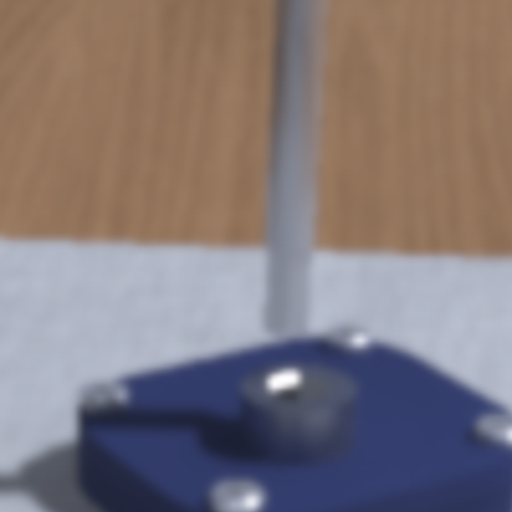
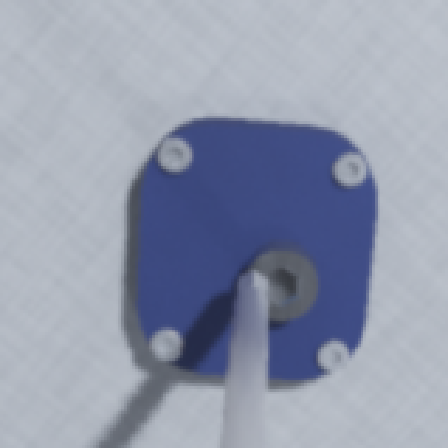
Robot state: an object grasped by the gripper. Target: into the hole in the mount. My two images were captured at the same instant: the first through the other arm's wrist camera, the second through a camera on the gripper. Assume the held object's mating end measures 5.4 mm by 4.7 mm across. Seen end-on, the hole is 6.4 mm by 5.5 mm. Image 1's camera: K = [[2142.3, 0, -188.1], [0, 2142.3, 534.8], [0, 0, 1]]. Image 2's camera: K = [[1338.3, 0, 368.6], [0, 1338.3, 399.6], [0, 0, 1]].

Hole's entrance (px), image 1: [298, 387]
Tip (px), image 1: [285, 328]
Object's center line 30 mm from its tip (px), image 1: [297, 68]
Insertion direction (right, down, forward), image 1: [0.06, 0.88, 0.47]
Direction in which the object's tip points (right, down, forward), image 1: [0.06, 0.88, 0.47]
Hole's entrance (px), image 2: [281, 285]
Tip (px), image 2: [252, 285]
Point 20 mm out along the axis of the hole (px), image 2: [281, 321]
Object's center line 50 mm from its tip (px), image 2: [245, 391]
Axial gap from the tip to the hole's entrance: 5 mm
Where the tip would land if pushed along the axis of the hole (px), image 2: [253, 277]
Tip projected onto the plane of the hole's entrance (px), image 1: [283, 370]
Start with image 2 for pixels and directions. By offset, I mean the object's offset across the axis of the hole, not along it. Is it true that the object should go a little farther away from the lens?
Yes
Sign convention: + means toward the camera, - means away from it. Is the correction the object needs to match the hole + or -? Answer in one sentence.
The correction is -.
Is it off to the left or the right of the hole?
left
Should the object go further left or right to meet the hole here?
right
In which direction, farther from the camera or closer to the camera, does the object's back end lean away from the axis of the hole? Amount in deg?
0°
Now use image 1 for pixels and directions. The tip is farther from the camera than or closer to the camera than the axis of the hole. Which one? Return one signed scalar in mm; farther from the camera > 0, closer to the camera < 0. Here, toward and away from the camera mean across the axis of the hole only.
5
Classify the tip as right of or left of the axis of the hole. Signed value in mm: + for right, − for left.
-2
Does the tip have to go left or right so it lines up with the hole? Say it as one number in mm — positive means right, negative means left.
2
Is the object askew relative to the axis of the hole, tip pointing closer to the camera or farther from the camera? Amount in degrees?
0°
